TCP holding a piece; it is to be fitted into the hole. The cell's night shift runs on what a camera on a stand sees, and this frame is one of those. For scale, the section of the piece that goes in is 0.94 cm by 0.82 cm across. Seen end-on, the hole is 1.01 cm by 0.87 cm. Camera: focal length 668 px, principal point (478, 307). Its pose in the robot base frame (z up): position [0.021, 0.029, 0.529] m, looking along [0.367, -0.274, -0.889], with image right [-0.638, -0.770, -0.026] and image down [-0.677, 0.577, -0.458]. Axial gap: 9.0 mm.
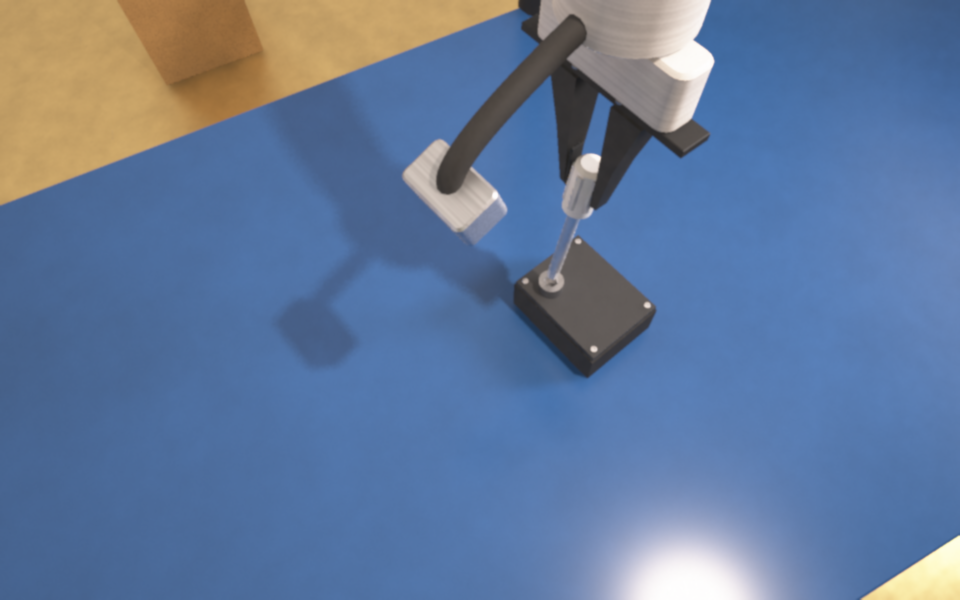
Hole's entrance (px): (551, 280)
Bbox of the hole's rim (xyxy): [545, 275, 557, 285]
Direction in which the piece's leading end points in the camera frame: [-0.10, 0.51, 0.86]
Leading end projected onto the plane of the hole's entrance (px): (551, 281)
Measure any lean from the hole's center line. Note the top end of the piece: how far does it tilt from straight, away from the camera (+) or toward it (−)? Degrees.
4.6°
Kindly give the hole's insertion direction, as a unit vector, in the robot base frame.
[0.00, 0.00, -1.00]
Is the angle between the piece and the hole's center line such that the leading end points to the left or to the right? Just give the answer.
Left
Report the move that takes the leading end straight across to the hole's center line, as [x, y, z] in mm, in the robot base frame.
[0.2, 0.0, 0.0]
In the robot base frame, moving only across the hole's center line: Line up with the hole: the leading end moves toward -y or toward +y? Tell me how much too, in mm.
0.0 mm
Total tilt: 8.1 deg
